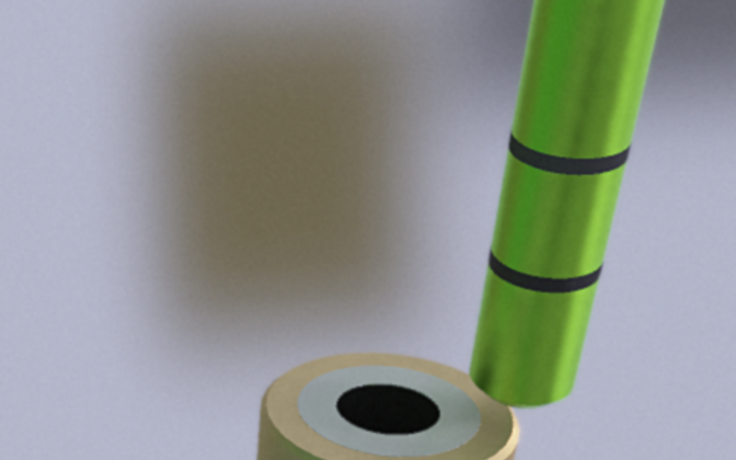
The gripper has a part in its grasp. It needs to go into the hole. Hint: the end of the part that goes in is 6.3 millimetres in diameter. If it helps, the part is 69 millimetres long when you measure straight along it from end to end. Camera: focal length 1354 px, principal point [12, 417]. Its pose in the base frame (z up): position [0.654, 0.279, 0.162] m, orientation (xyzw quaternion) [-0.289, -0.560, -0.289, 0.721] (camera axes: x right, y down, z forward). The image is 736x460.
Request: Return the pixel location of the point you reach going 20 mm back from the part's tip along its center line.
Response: [579, 91]
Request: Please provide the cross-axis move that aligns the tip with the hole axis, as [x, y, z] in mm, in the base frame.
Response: [-1.8, 1.1, -7.8]
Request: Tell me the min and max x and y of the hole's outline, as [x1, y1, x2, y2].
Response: [336, 384, 440, 436]
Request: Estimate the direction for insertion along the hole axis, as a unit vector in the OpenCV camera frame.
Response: [0.03, 0.86, 0.52]
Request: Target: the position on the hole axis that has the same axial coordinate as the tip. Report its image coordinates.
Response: [390, 390]
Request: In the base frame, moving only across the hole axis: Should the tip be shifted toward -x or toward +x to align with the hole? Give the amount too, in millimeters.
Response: -x, 2 mm
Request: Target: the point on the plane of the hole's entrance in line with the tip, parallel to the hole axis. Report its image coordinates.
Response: [515, 407]
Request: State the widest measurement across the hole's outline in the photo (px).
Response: 105 px
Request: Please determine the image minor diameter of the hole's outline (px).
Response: 51 px
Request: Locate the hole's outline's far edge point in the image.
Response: [393, 385]
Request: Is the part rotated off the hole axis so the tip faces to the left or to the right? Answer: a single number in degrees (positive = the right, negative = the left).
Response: -1
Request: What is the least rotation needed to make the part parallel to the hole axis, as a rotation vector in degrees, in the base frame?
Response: [-2, 1, -5]
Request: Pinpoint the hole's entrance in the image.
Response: [387, 409]
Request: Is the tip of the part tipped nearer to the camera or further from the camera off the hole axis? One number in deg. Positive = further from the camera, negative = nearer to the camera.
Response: +5
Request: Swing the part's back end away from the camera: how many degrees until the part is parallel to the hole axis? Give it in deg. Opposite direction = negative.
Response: +5
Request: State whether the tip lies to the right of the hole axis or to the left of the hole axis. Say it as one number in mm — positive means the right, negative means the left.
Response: +8
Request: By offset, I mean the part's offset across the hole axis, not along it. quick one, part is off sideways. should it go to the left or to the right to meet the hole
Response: to the left
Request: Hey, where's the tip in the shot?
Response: [518, 388]
